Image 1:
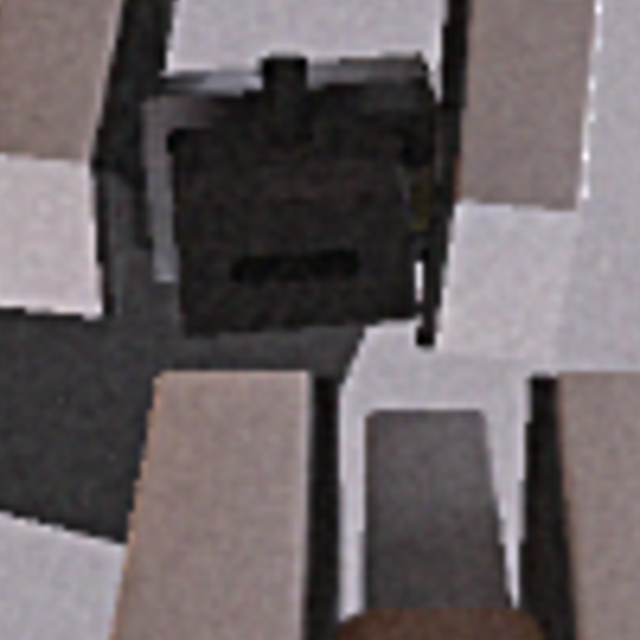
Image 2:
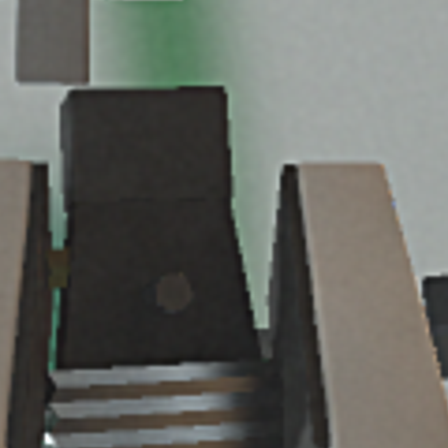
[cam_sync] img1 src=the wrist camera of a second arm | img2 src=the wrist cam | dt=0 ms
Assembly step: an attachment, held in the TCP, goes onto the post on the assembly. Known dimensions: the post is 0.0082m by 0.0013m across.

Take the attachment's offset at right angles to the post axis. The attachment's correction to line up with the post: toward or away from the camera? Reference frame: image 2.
Away

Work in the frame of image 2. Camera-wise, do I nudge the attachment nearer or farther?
farther

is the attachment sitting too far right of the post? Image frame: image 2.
yes

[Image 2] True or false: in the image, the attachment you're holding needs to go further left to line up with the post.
True

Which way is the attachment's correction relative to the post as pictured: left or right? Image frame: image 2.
Left

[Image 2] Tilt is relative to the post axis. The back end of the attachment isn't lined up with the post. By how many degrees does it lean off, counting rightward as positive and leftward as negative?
+2°

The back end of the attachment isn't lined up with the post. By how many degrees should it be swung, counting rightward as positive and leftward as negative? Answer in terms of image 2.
-2°

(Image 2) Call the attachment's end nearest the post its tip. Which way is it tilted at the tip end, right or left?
left
